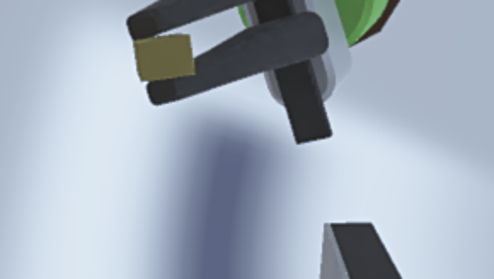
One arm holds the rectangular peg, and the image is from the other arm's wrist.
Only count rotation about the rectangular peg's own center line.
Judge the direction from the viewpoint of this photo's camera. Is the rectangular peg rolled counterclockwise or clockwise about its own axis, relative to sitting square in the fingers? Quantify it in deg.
Clockwise, 9°
